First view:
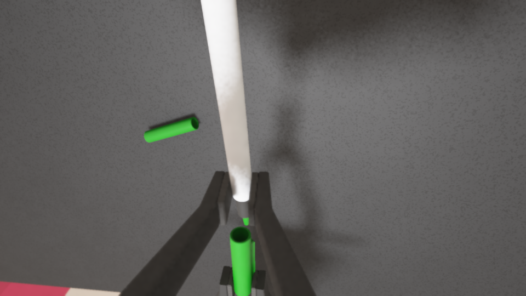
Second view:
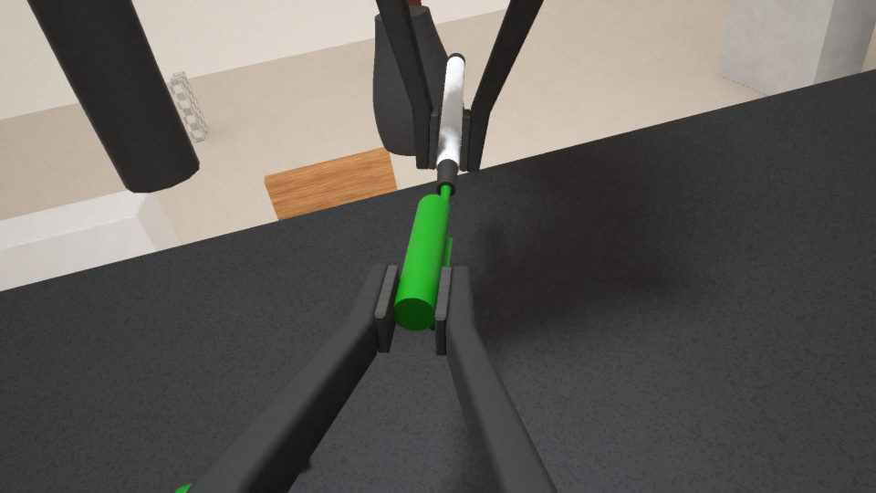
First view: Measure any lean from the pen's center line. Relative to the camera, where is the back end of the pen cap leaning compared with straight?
Toward the camera
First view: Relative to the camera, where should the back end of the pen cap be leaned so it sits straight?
Away from the camera
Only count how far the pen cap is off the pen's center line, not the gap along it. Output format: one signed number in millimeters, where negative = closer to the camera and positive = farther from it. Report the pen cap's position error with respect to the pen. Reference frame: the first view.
-2.1
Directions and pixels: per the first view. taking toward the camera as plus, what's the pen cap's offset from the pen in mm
+2.1 mm
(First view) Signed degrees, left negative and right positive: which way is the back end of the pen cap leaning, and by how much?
-3°
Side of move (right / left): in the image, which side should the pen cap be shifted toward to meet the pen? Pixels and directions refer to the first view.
Right
